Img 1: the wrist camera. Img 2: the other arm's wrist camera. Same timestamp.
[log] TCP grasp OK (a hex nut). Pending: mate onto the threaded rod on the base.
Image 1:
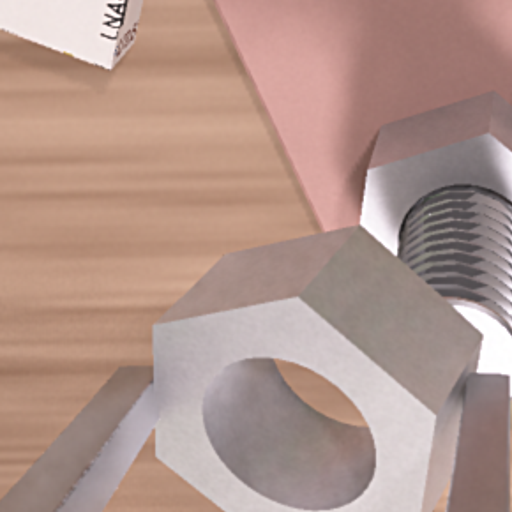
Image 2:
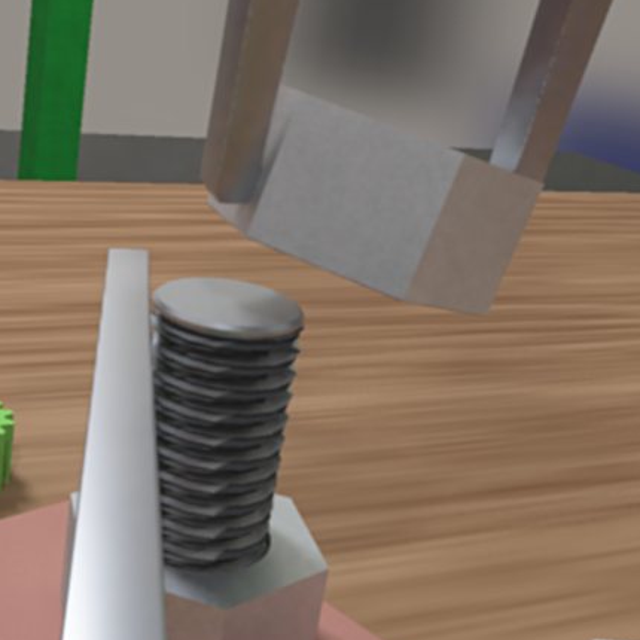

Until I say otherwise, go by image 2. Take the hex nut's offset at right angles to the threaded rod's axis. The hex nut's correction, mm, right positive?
-15.5 mm
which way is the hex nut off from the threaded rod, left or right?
right
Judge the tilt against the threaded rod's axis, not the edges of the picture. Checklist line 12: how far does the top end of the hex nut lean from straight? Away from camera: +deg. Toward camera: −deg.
7.7°
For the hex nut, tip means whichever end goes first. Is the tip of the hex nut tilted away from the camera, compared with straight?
No
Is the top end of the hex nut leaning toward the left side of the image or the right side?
Right side
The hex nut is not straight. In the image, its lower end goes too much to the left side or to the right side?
left
